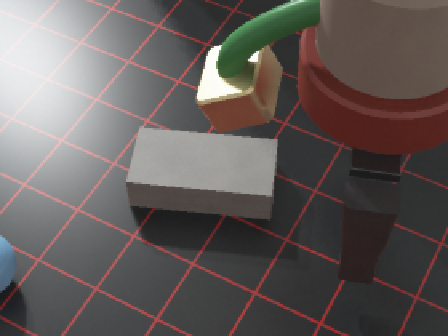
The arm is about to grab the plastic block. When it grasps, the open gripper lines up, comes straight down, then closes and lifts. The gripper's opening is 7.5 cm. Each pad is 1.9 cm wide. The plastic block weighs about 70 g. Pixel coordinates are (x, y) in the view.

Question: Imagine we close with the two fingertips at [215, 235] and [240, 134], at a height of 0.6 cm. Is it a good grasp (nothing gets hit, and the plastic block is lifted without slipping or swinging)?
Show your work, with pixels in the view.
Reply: Way in: clear.
The fingers overlap it by 1.7 cm from their tips.
Width at the pads: 4.1 cm
Once gripped, the pads press on it head-on.
Weight: about 70 g
Center of mass: [203, 172], 1.5 cm horizontally from the middle of where it's gripped
The pads can hold that.
Answer: Yes.
